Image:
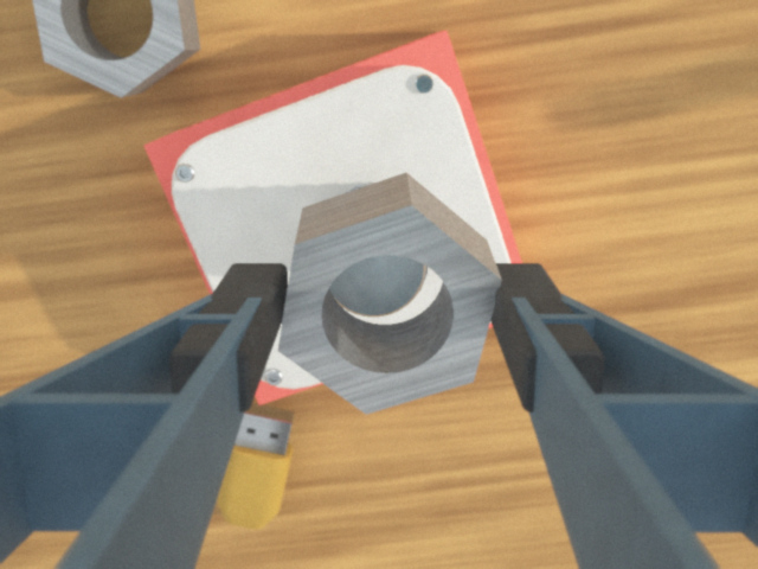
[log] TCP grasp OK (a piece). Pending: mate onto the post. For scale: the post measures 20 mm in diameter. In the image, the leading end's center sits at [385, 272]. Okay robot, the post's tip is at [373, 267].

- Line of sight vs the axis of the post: 15.8 deg
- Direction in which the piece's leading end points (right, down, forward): [-0.01, -0.42, 0.91]
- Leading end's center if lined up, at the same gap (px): [372, 273]
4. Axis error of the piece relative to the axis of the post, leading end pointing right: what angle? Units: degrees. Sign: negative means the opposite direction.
-1.5
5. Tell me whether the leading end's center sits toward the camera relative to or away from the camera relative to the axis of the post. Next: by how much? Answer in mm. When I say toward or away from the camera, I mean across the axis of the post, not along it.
Toward, 0.3 mm
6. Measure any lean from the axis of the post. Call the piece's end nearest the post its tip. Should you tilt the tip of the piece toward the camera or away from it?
away
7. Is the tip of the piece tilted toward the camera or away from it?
toward
